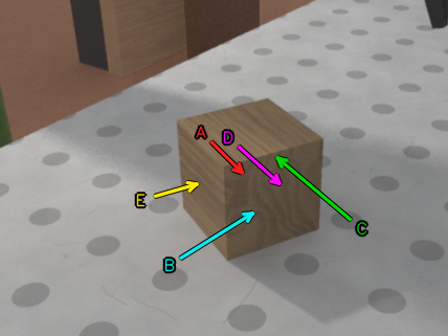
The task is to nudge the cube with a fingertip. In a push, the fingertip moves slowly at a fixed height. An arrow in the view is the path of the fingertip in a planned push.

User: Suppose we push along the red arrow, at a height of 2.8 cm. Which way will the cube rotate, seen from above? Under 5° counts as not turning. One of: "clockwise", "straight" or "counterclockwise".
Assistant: straight
